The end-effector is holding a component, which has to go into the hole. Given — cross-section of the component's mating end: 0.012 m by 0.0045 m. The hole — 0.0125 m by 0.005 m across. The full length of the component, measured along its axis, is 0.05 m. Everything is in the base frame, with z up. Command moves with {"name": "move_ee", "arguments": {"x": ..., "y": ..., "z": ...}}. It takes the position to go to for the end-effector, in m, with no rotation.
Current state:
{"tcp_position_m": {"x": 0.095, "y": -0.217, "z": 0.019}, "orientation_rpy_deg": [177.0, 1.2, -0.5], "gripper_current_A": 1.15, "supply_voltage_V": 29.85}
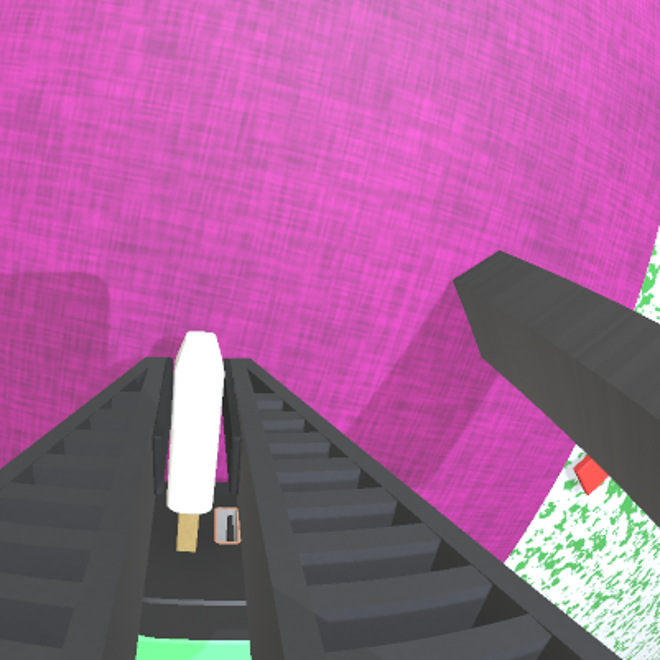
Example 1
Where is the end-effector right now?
{"x": 0.095, "y": -0.217, "z": 0.019}
